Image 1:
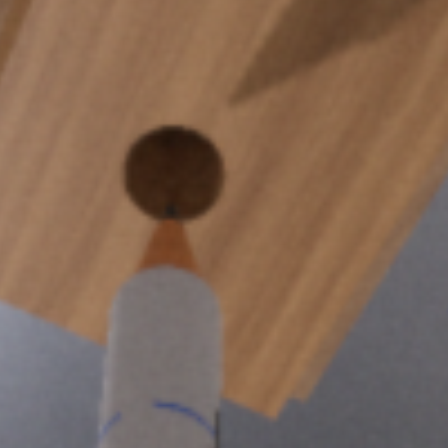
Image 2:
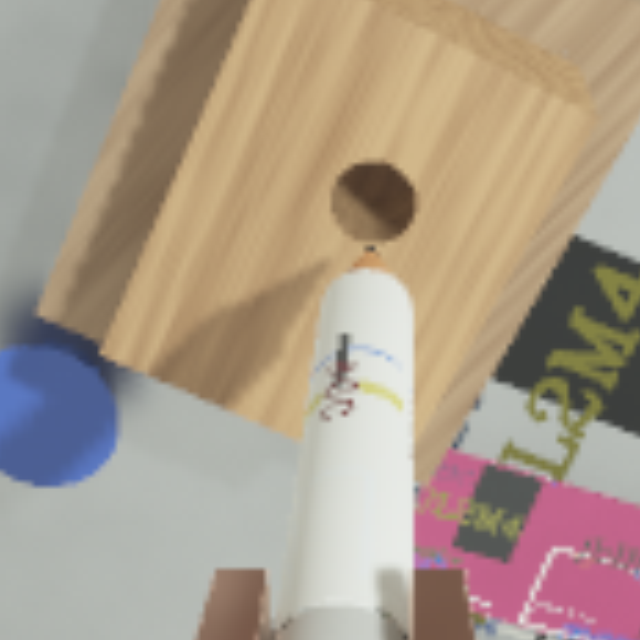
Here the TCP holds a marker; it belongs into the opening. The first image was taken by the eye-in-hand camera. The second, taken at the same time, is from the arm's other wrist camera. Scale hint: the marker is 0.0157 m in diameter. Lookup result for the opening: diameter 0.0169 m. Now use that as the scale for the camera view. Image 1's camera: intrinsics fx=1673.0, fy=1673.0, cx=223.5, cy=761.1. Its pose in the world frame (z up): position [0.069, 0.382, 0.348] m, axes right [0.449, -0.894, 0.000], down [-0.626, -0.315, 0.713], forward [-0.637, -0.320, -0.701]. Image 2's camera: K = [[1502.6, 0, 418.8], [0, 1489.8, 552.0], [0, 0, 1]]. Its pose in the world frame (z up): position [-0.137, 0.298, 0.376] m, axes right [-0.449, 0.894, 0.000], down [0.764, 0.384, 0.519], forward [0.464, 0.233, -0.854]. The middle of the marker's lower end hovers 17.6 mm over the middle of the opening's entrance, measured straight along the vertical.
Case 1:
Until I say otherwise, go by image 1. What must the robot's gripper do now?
Move the marker 3.2 mm away from the viewer. Then push it straight in.
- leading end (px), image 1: [171, 208]
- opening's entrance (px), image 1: [174, 175]
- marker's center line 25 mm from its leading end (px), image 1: [167, 292]
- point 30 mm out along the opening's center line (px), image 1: [169, 268]
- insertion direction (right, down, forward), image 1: [0.00, -0.71, 0.70]
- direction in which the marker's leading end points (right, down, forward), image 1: [0.00, -0.72, 0.70]
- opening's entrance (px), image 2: [373, 203]
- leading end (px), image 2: [371, 249]
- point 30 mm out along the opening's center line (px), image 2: [369, 256]
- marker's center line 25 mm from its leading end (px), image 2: [367, 298]
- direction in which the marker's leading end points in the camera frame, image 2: [0.00, -0.52, 0.86]
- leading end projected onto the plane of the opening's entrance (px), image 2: [373, 218]
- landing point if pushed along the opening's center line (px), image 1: [173, 156]
